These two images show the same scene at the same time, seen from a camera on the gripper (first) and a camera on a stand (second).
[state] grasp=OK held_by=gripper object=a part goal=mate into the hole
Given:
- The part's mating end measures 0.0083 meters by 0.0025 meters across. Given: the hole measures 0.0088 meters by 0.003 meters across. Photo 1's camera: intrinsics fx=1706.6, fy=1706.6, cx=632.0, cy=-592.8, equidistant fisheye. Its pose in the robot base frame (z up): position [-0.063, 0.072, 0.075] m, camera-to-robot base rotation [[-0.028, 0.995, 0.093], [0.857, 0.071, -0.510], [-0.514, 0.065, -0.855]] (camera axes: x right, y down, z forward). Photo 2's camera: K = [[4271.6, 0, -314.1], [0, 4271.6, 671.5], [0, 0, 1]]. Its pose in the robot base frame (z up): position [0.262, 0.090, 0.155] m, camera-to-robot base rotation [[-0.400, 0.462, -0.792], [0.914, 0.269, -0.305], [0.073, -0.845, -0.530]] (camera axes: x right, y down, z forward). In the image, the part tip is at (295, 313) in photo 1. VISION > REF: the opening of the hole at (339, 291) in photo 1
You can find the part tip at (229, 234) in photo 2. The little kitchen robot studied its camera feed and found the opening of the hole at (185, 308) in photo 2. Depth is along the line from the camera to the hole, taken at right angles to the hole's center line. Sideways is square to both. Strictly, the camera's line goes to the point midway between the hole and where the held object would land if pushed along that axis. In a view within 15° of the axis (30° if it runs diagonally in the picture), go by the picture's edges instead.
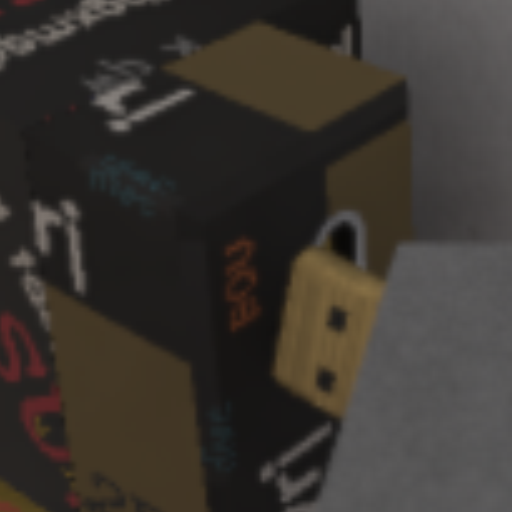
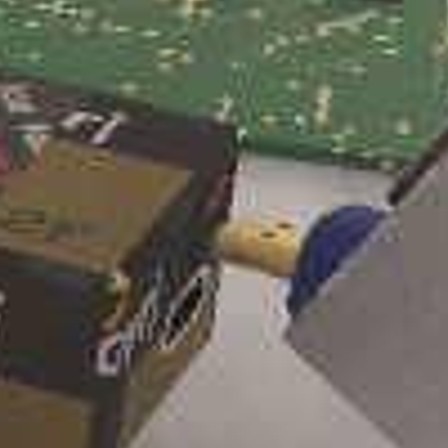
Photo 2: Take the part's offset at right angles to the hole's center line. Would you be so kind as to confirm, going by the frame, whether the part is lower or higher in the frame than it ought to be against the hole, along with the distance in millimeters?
Higher, 6 mm
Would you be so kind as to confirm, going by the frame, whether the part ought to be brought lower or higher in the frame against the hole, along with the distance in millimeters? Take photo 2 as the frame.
Lower, 6 mm
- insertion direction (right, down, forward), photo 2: [-0.91, -0.27, 0.30]
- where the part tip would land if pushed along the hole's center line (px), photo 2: (205, 228)
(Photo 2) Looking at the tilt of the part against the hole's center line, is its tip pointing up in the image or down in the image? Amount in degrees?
up, 2°
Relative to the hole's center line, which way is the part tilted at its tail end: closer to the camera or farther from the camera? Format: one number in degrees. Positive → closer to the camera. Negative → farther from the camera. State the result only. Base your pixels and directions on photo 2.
+5
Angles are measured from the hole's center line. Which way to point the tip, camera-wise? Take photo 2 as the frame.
Toward the camera.
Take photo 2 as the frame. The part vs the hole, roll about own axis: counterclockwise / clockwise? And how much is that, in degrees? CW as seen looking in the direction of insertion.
clockwise, 12°
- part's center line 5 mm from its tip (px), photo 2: (293, 253)
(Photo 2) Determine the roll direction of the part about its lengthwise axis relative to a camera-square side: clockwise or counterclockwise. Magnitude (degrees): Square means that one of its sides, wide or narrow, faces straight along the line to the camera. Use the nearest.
counterclockwise, 15°
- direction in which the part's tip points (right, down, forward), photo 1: [-0.85, -0.16, 0.50]
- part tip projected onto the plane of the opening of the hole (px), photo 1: (268, 300)
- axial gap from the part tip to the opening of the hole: 2 mm
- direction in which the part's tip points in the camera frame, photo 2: [-0.87, -0.31, 0.37]
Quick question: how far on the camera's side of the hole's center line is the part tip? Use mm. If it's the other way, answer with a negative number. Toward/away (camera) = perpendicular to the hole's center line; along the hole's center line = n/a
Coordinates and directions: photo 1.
+6
